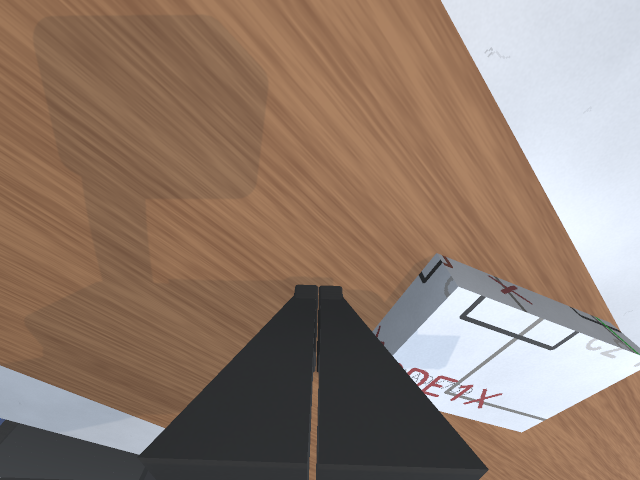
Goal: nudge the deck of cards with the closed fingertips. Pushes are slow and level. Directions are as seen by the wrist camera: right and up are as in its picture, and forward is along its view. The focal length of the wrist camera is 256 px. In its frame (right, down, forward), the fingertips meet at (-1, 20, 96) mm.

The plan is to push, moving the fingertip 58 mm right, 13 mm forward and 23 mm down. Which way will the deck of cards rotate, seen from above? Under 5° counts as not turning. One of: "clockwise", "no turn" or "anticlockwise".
no turn
